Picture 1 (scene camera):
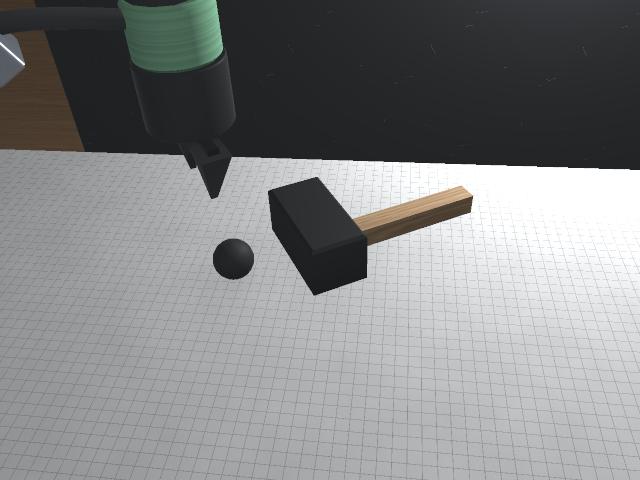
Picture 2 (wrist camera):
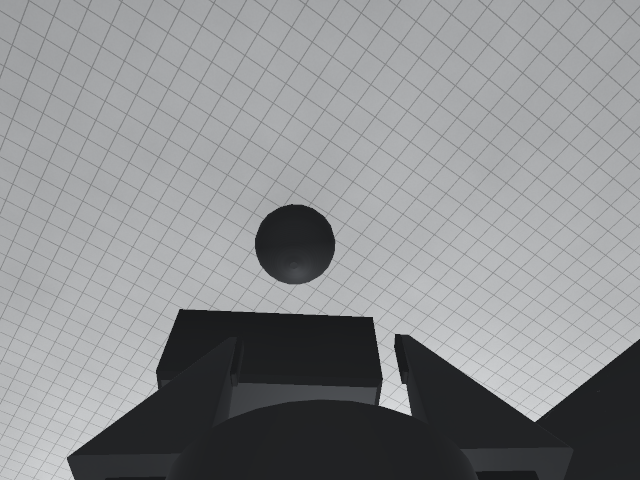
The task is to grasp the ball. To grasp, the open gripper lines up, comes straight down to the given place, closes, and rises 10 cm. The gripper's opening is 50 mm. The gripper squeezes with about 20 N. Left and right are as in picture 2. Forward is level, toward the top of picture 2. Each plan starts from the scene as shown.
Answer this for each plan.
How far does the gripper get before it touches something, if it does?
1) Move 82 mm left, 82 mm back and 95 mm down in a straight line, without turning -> About 111 mm
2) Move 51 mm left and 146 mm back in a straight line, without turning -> All the way
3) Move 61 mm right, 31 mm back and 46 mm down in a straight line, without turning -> All the way
